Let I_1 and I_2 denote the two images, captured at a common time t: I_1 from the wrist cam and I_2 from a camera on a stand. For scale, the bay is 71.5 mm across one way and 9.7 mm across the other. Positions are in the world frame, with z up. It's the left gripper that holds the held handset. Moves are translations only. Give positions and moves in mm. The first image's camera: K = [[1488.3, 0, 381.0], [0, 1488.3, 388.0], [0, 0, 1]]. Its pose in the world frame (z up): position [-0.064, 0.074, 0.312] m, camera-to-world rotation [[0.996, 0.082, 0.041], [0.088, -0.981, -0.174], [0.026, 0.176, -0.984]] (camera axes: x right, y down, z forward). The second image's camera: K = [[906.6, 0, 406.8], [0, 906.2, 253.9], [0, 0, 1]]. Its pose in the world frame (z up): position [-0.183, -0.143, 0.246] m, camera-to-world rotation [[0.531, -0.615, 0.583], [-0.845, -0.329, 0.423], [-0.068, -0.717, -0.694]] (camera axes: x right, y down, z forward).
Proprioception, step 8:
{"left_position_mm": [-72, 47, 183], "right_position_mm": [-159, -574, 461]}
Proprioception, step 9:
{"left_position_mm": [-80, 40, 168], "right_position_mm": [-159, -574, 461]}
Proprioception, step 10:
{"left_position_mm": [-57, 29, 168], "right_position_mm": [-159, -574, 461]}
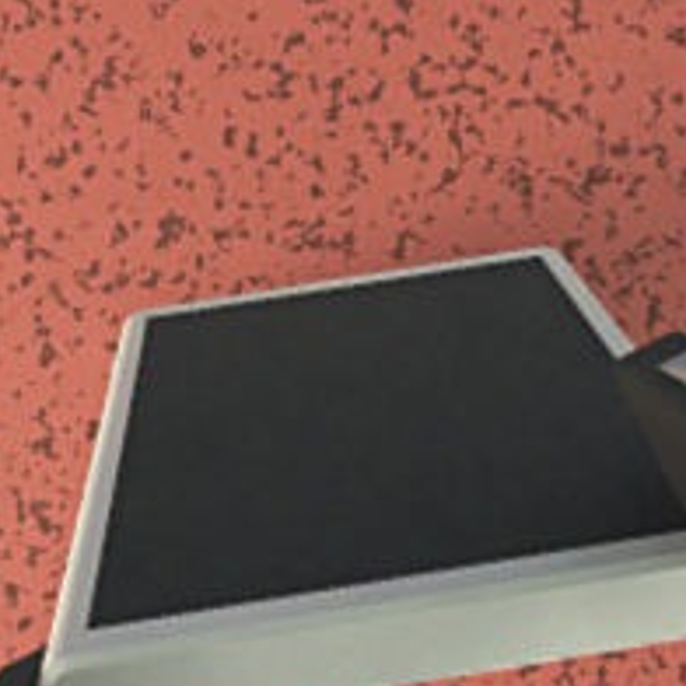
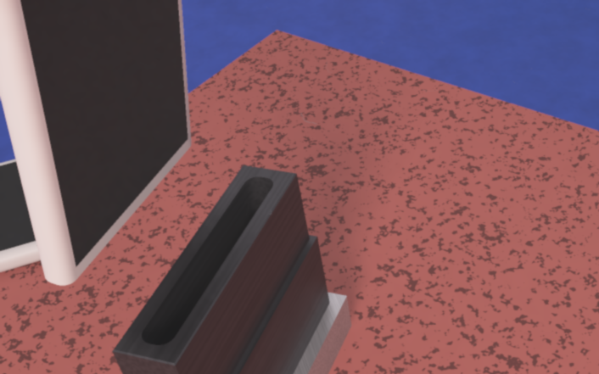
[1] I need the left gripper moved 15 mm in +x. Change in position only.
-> [15, 0, 0]

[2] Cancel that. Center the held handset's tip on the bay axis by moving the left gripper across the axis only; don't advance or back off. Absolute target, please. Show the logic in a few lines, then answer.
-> Now at [-57, 29, 168]
Move by [3, -29, 0]
x: -57 + 3 = -54
y: 29 - 29 = 0
z: 168 + 0 = 168
Answer: [-54, 0, 168]
